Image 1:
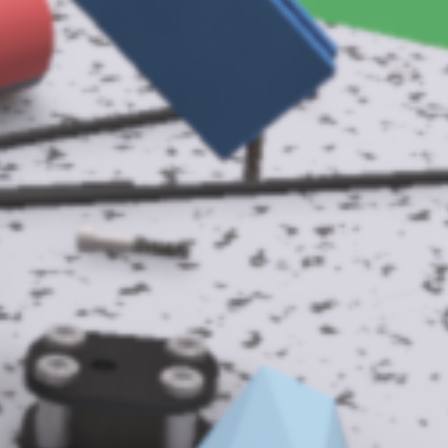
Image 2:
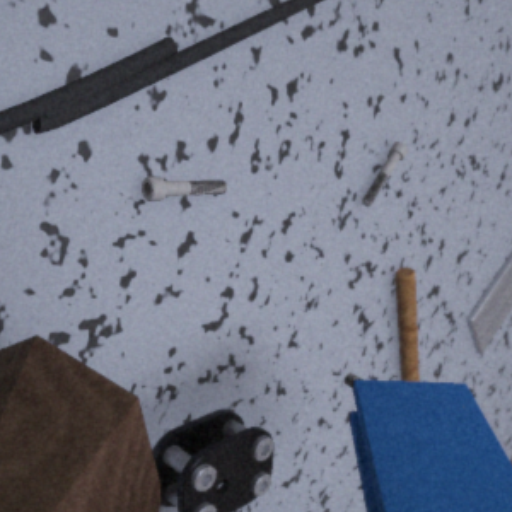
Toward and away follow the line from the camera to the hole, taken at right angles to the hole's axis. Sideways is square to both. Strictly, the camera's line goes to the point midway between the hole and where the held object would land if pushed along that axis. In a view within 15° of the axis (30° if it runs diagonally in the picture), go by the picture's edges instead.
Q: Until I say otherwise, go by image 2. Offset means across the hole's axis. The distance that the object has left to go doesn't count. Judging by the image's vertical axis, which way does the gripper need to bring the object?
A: Down
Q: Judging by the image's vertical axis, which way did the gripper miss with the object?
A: Up
